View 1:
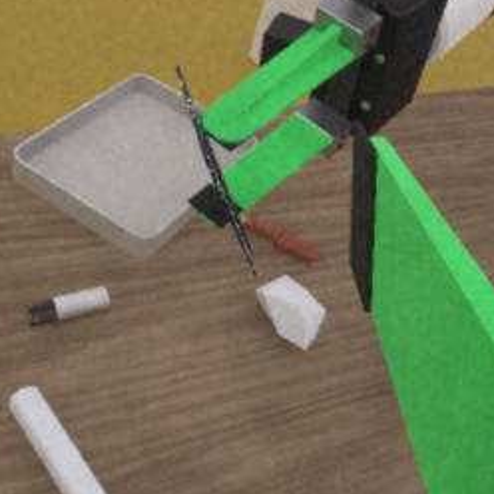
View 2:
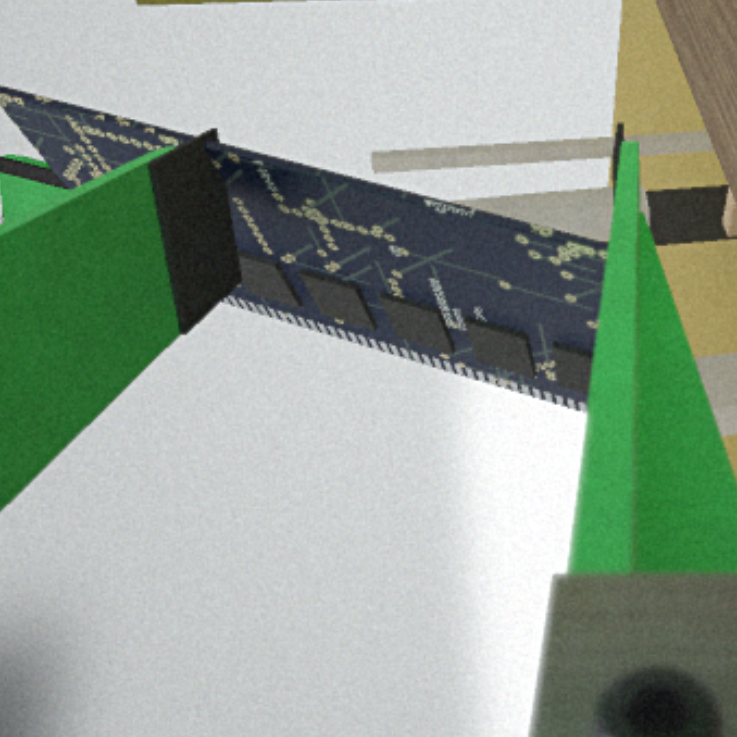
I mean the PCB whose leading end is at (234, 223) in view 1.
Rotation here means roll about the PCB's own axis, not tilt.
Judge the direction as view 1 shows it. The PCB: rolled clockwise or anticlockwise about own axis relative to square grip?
Anticlockwise
